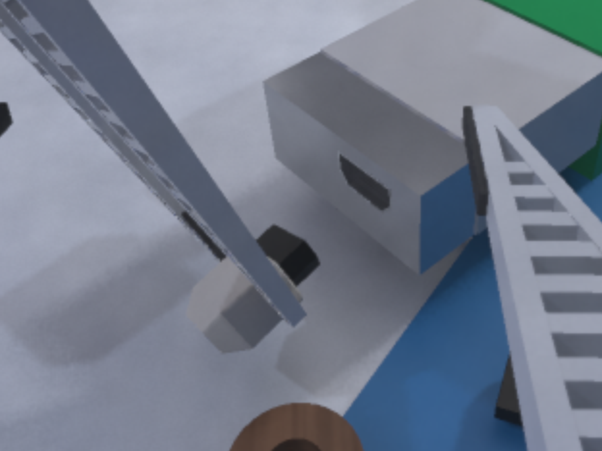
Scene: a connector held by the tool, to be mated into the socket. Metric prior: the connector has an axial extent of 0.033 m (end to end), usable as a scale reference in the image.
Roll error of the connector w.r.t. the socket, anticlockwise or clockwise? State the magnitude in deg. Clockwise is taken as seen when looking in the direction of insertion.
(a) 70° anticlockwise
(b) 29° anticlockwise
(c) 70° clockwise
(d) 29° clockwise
b
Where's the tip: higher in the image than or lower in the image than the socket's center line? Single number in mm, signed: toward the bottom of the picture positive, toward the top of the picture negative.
+4
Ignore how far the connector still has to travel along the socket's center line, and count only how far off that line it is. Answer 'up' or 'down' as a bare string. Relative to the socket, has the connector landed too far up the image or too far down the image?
down
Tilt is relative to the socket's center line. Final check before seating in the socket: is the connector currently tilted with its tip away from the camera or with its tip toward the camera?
It is tilted with its tip 10° toward the camera.
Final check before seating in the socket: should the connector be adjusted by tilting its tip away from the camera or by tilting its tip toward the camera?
It should be adjusted by tilting its tip 10° away from the camera.
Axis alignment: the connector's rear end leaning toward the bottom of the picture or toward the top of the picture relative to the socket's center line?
Down
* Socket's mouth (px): (364, 184)
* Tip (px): (299, 244)
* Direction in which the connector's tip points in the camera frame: [0.70, -0.65, 0.31]
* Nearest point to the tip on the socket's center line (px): (291, 232)
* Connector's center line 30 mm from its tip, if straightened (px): (202, 308)
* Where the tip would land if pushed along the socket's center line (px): (371, 196)
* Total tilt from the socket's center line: 14°
